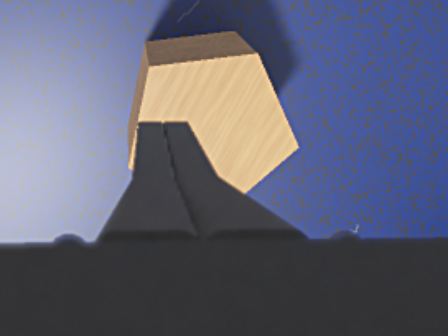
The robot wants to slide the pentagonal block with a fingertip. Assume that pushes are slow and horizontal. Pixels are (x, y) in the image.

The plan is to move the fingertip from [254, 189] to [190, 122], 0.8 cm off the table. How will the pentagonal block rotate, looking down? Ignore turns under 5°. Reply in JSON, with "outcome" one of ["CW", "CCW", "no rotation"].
{"outcome": "CW"}
